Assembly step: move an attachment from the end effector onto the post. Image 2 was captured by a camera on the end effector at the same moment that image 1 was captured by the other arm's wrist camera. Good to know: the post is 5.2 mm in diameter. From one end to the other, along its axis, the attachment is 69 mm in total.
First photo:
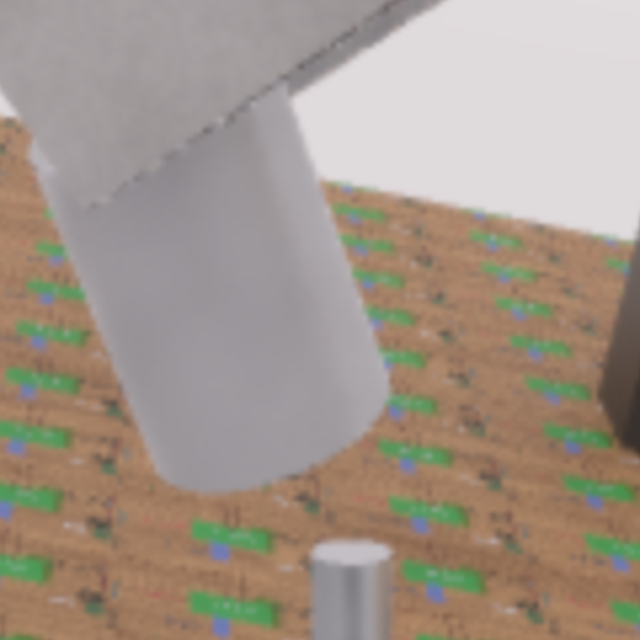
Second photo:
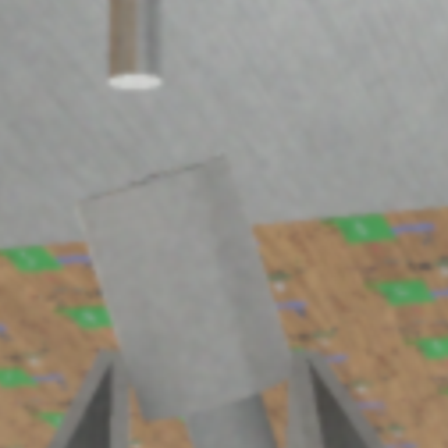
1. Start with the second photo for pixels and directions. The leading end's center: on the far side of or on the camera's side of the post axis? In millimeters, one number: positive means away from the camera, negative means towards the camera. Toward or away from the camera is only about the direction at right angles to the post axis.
5
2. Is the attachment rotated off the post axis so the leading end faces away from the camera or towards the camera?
towards
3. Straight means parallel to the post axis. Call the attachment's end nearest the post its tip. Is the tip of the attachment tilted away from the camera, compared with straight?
No
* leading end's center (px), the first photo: (272, 425)
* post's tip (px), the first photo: (351, 552)
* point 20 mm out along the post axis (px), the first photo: (354, 244)
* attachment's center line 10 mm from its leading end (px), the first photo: (220, 289)
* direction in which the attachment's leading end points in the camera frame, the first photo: [0.34, 0.81, 0.48]
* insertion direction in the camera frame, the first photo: [0.01, 0.95, 0.33]
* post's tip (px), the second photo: (135, 82)
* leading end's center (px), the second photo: (150, 177)
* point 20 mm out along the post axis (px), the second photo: (135, 285)
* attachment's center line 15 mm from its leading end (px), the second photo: (195, 322)
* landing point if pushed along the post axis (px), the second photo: (149, 95)
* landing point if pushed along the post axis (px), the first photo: (272, 551)
